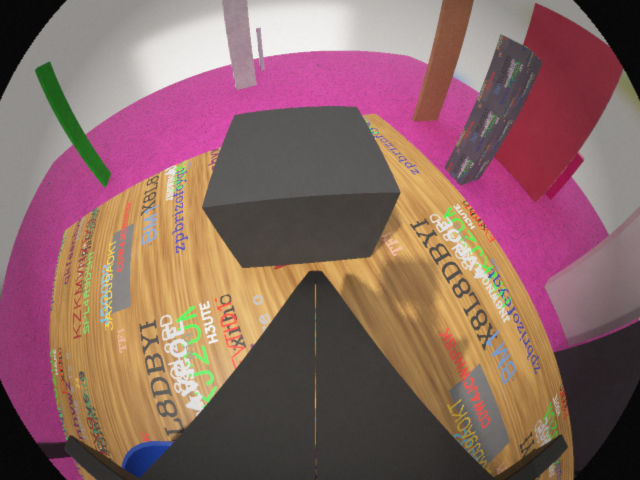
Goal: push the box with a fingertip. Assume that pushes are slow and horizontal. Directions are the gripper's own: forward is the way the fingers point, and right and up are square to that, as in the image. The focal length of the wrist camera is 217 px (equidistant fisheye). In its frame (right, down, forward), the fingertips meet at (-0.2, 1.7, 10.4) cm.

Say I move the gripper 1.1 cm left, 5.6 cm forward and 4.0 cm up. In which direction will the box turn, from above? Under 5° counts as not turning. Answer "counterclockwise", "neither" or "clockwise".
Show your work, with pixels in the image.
The push goes from (315, 275) to (300, 175).
In the image, it goes mostly up.
The center of mass is at (299, 180). Projected to the push's height, it's at (298, 158).
The push's line passes through the center of mass.
Pushing up, through the center of mass, slides it with almost no turn.
Answer: neither
